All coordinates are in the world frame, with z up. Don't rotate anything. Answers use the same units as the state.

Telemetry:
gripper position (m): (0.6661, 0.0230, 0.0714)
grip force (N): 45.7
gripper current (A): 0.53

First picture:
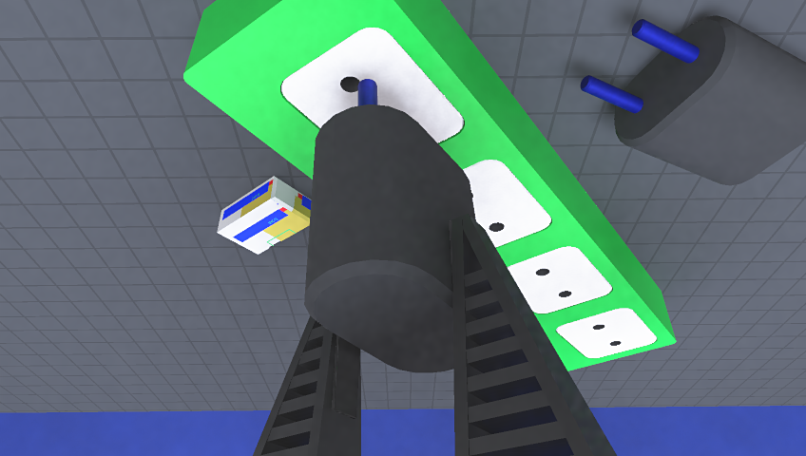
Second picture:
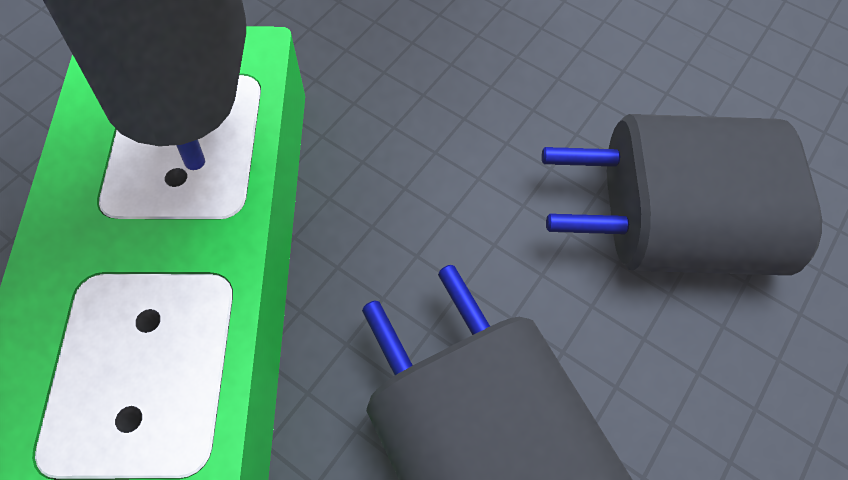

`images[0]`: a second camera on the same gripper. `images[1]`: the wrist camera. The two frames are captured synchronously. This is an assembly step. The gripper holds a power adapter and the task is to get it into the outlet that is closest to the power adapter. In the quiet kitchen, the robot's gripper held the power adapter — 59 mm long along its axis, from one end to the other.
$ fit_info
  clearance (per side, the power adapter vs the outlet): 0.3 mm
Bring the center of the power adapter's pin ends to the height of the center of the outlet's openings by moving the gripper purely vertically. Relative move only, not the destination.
(0.0000, 0.0000, -0.0049)
